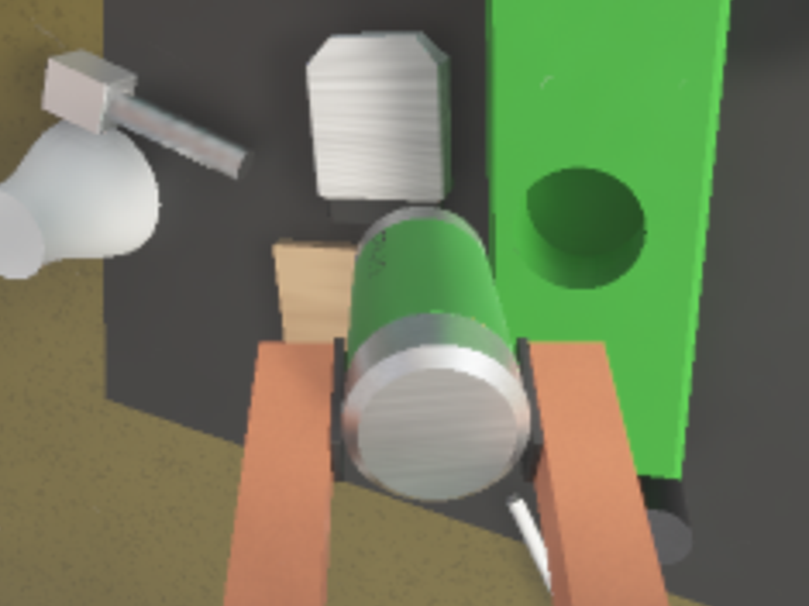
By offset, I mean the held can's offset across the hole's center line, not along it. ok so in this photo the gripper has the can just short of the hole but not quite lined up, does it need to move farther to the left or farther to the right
farther to the right
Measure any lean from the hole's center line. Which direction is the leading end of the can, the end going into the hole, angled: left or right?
left
